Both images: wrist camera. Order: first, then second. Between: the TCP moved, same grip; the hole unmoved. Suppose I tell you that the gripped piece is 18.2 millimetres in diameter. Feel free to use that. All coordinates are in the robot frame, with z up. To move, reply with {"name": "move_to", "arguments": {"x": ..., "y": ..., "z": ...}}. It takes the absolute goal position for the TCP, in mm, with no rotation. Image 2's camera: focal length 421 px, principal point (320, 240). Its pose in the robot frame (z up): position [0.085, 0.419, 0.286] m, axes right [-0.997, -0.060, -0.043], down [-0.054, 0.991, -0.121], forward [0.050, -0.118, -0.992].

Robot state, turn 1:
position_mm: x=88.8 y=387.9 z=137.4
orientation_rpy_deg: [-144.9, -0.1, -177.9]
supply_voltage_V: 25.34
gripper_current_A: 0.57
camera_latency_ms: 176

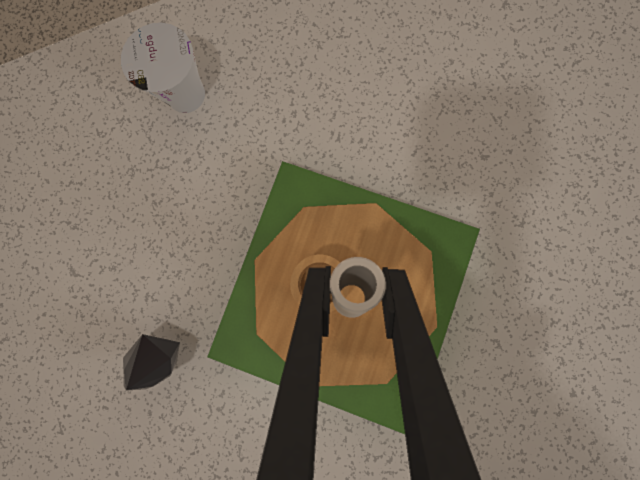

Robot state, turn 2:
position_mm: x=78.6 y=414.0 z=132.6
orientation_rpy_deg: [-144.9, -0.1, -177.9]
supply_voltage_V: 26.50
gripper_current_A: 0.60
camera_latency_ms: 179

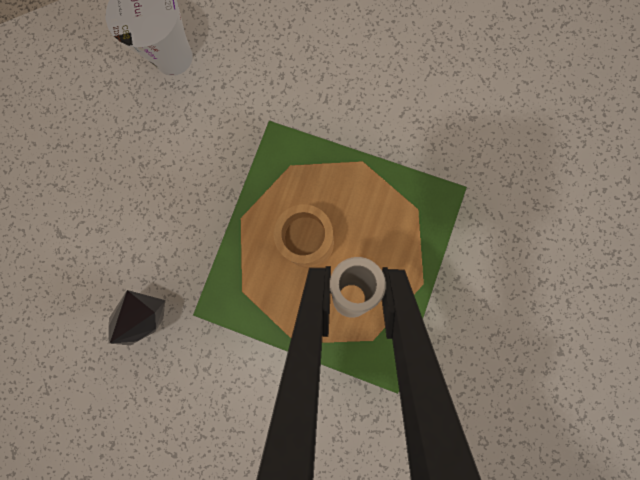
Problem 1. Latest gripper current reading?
0.60 A
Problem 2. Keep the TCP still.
{"name": "move_to", "arguments": {"x": 78.6, "y": 414.0, "z": 132.6}}
